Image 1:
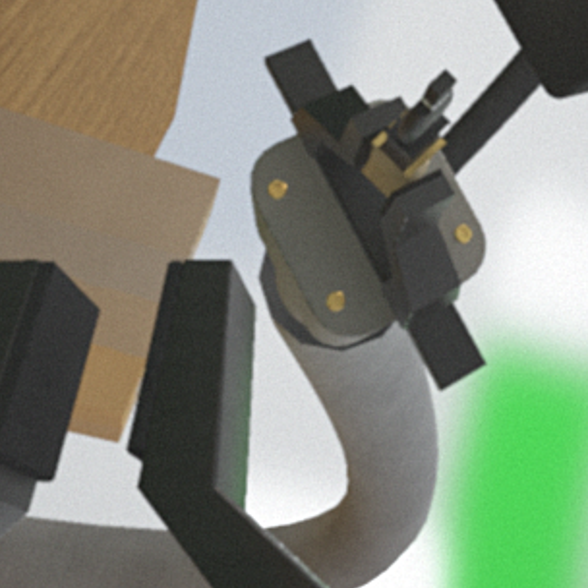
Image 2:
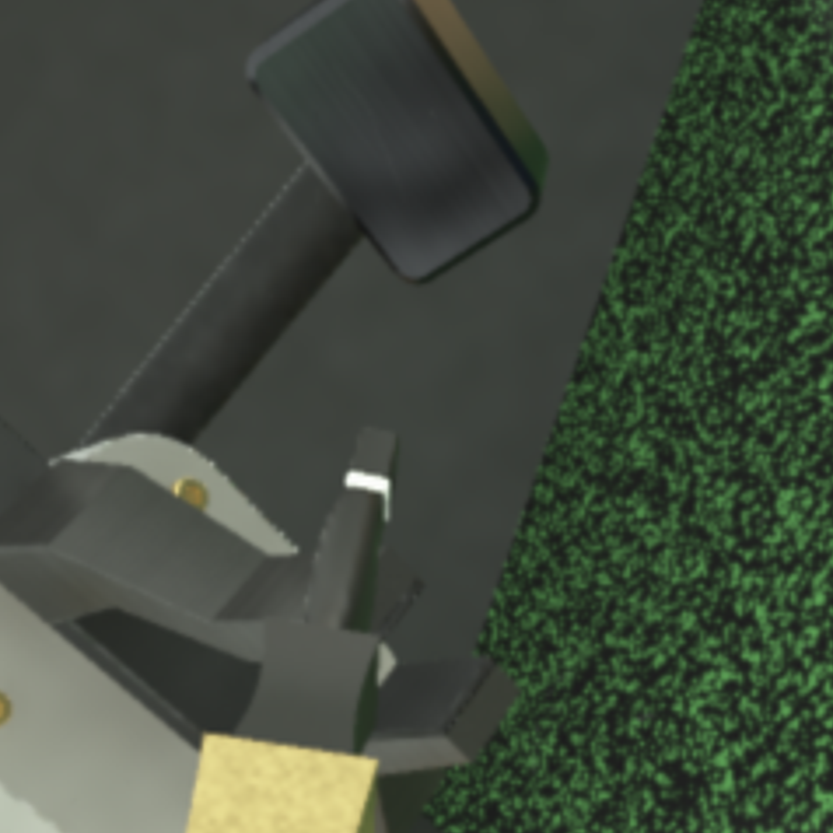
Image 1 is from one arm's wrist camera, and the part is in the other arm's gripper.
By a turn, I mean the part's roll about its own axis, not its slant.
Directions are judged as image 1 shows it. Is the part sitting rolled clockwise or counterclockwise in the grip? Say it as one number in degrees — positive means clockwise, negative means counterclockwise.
-17
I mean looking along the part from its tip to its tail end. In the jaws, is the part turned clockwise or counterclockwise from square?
counterclockwise
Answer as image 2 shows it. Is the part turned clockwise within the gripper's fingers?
yes
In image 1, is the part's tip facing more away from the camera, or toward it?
toward
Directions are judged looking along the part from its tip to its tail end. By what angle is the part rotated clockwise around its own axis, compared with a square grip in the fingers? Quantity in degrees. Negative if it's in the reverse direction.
-17
